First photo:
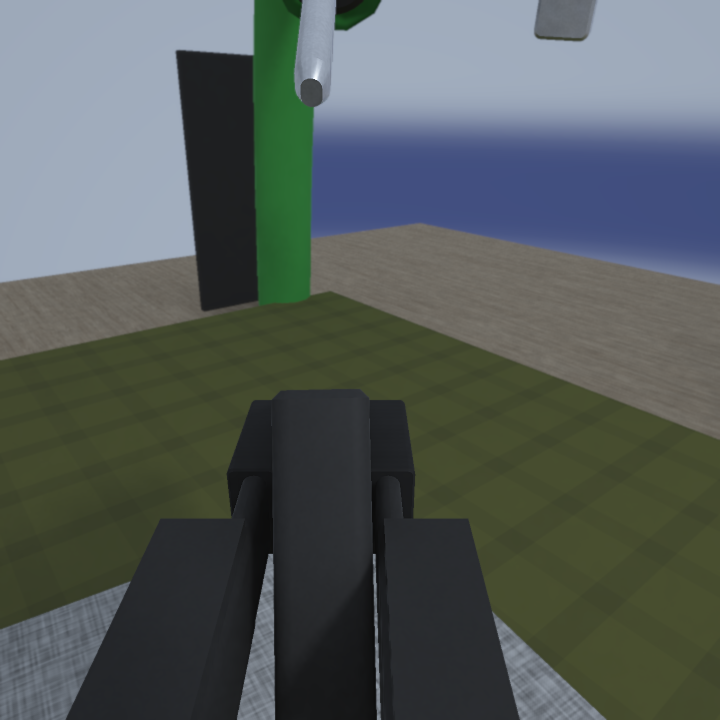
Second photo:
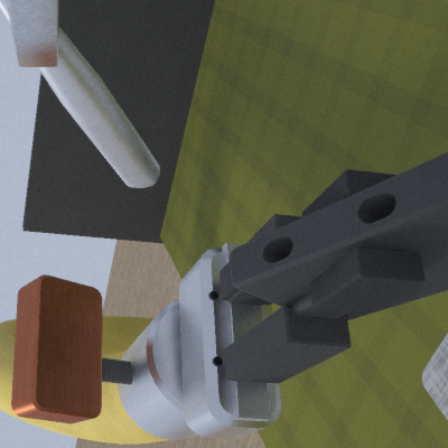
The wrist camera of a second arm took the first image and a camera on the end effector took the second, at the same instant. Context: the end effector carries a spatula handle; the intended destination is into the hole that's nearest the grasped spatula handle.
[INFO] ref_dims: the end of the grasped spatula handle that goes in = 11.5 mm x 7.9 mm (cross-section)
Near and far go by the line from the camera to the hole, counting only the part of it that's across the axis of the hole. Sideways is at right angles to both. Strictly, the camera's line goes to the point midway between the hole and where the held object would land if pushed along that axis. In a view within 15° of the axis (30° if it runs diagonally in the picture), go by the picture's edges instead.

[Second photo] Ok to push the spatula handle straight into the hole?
Not yet. Tilt the spatula handle's rear end 15° toward the bottom of the picture and 22° away from the viewer, pivoting on its leading end. Move the spatula handle 0.002 m toward the bottom of the picture and 0.001 m toward the viewer. Then guide it straight in.
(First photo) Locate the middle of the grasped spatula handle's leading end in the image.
(311, 93)
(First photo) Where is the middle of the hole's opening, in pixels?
(325, 392)
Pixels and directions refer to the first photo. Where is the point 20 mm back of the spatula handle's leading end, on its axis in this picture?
(316, 40)
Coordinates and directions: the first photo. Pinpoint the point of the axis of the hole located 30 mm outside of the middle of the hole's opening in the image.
(322, 250)
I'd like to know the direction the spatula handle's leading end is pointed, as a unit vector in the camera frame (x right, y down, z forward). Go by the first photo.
[-0.01, 0.86, -0.51]
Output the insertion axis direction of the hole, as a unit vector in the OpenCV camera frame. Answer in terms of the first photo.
[0.02, 1.00, -0.08]
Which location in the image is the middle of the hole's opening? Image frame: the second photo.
(277, 249)
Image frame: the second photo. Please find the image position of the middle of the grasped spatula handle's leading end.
(146, 180)
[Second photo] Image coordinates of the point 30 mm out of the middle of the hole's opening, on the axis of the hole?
(222, 223)
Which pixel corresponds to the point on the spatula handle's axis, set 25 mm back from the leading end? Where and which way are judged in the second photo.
(115, 137)
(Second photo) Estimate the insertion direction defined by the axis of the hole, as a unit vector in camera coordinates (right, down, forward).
[0.79, 0.26, 0.55]
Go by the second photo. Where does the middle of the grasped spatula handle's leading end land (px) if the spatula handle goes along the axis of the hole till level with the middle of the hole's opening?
(278, 244)
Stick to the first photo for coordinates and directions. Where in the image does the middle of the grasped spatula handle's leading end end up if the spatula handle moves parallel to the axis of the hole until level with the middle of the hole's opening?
(316, 392)
